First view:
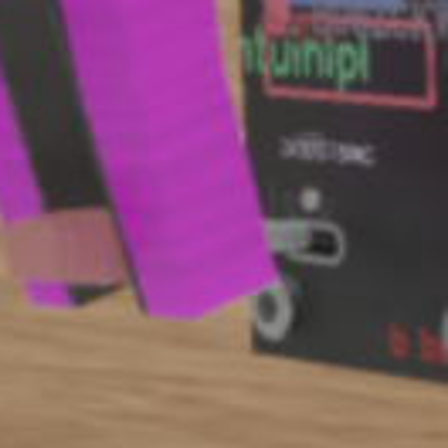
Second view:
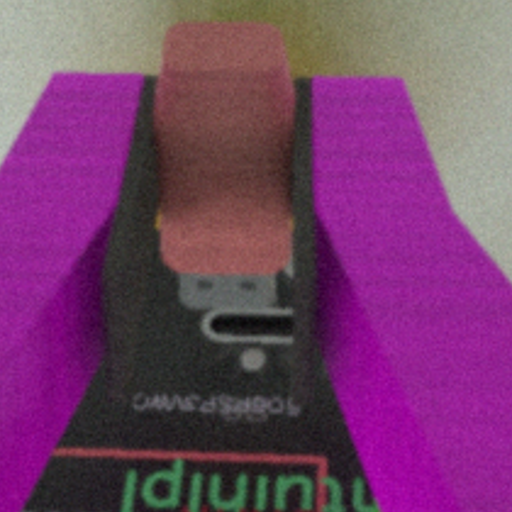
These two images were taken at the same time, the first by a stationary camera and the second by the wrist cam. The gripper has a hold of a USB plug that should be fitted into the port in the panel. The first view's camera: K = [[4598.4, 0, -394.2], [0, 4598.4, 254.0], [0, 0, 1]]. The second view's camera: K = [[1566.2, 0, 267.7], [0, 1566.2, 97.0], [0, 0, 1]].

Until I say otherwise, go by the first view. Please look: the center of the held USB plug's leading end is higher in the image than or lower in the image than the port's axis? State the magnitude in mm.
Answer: higher, 1.0 mm
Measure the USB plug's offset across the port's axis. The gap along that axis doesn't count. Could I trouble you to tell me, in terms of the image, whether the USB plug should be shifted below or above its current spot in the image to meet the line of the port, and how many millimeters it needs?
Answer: Below, 1.0 mm
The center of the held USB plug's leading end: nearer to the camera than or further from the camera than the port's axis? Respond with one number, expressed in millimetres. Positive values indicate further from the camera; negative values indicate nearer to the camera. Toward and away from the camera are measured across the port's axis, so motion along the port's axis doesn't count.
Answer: -2.4
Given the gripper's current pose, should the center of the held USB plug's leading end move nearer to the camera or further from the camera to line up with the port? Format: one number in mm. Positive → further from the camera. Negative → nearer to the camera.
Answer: 2.4
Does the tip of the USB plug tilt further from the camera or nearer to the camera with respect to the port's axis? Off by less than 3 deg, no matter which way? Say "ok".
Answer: ok
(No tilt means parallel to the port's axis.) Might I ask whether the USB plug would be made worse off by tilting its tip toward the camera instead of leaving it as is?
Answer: Yes
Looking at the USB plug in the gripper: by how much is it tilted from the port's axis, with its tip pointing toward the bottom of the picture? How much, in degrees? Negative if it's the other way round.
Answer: 3.2
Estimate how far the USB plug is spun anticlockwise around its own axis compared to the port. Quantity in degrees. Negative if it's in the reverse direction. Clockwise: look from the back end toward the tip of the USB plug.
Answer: 2.6
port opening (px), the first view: (313, 241)
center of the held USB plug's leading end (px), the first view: (287, 234)
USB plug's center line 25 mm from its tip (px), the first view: (69, 248)
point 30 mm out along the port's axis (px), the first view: (60, 274)
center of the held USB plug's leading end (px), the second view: (227, 299)
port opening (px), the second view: (256, 325)
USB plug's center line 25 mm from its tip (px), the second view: (224, 87)
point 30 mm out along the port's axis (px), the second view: (242, 63)
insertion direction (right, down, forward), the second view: [0.03, 0.77, 0.64]
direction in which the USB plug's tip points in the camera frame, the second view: [-0.01, 0.74, 0.68]
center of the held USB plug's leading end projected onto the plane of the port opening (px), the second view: (230, 336)
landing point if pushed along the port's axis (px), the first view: (326, 229)
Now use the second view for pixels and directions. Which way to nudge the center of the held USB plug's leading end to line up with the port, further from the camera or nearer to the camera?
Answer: further
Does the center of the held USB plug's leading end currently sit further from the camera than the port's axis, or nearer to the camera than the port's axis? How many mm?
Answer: nearer, 1.1 mm
